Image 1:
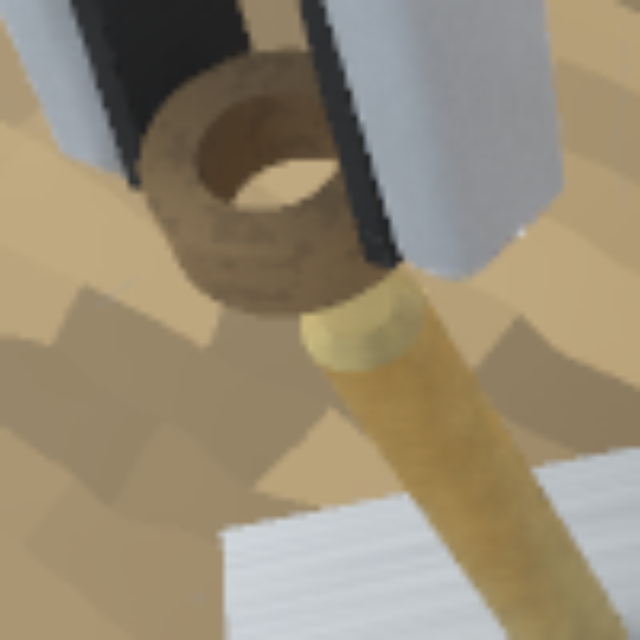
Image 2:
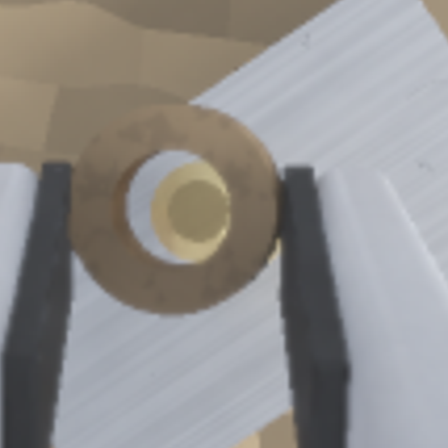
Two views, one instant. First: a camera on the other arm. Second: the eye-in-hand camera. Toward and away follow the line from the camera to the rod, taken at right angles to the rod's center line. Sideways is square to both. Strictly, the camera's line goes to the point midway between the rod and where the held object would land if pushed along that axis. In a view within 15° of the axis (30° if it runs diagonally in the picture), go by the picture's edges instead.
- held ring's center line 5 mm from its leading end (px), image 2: (174, 208)
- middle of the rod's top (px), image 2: (198, 211)
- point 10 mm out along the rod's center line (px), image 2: (187, 206)
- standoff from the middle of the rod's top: 11.6 mm
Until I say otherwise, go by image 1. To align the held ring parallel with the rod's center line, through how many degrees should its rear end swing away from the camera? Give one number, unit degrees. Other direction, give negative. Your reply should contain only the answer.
0
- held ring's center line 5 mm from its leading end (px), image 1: (279, 170)
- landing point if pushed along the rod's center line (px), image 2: (197, 212)
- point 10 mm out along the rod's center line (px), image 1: (306, 228)
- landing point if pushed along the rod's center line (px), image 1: (357, 304)
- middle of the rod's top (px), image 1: (355, 304)
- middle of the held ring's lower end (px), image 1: (299, 215)
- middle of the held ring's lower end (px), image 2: (183, 206)
